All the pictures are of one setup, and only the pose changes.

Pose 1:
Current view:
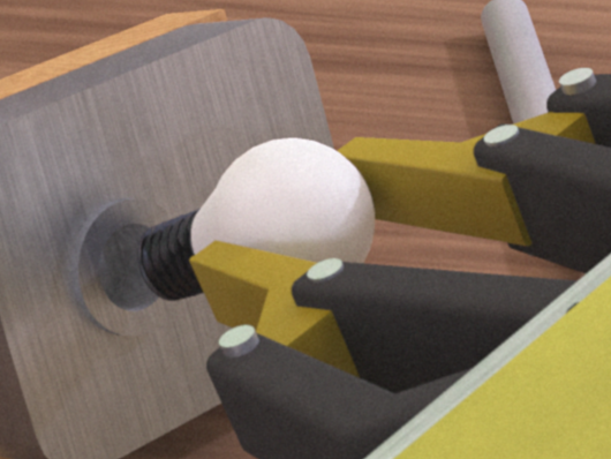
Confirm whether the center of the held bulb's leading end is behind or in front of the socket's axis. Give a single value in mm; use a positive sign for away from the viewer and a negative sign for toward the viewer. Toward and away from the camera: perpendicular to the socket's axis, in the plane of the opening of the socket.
1.8
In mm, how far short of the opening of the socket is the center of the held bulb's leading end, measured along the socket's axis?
5.0 mm

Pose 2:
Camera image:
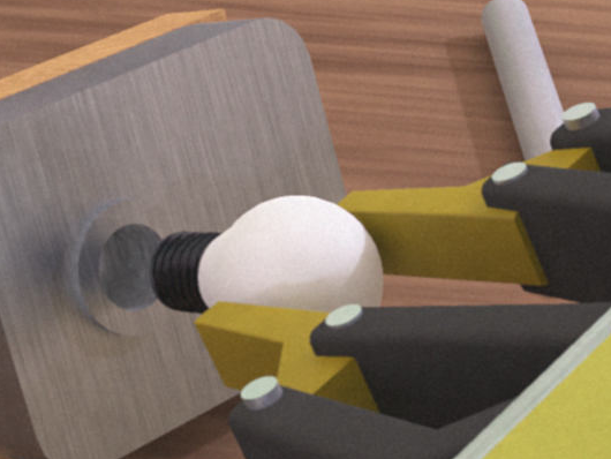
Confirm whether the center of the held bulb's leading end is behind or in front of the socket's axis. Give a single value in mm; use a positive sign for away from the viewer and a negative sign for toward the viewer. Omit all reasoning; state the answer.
0.0
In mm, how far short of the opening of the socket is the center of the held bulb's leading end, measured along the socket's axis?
11.2 mm
